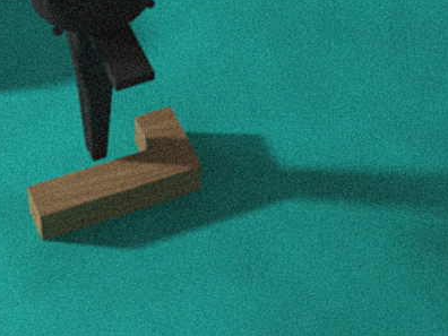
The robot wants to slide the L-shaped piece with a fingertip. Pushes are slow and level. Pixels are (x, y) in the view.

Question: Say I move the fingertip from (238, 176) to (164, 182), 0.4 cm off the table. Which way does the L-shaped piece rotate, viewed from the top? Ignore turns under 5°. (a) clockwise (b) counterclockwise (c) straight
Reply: c

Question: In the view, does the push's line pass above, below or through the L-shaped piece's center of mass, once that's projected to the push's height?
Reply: Through it

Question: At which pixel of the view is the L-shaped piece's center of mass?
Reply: (124, 178)
